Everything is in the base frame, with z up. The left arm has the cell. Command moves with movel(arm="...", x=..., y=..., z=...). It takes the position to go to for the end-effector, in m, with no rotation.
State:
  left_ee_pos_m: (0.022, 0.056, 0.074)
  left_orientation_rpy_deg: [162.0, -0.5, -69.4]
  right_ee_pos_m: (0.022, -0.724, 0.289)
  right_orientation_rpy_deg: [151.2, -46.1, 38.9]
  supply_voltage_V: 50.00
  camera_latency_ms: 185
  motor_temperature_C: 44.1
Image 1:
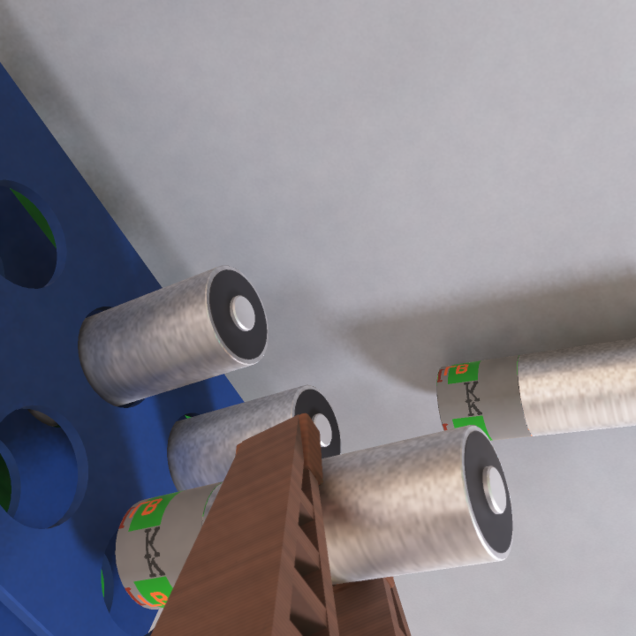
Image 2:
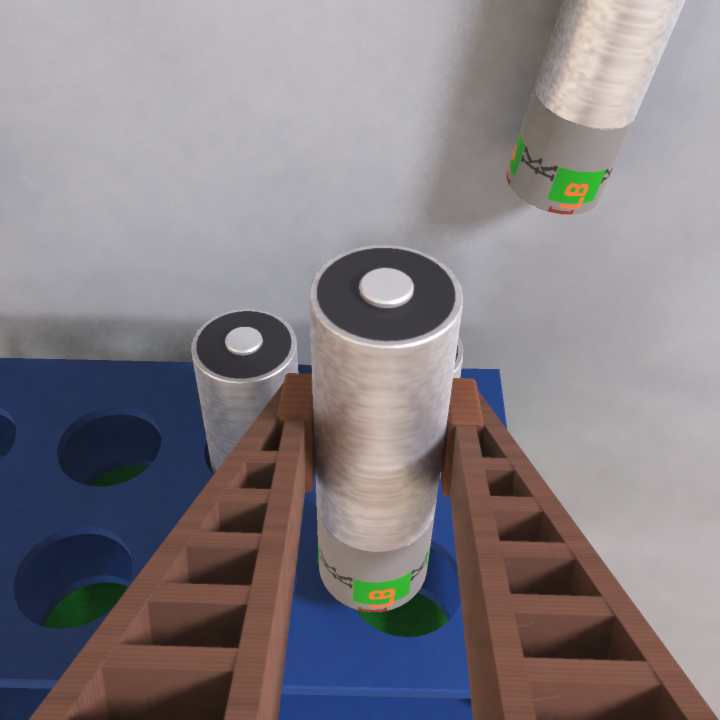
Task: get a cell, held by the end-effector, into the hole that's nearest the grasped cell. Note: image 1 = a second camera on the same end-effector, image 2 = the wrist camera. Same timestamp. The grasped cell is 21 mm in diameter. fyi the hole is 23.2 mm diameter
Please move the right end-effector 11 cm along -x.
movel(arm="right", x=-0.088, y=-0.724, z=0.289)
